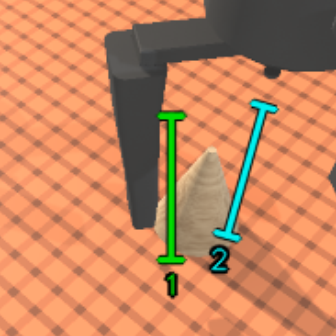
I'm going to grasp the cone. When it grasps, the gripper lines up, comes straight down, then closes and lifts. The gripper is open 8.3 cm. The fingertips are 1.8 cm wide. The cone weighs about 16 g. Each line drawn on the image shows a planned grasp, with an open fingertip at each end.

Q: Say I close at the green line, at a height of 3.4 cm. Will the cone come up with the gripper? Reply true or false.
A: false
